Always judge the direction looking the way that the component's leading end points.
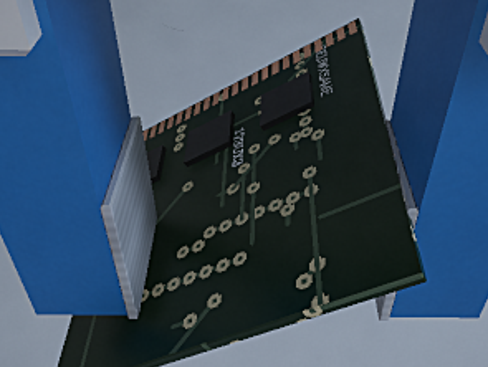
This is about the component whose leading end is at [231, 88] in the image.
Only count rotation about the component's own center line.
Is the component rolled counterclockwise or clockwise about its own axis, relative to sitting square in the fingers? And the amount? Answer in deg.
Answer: counterclockwise, 31°

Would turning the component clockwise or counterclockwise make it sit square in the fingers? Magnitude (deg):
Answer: clockwise, 31°
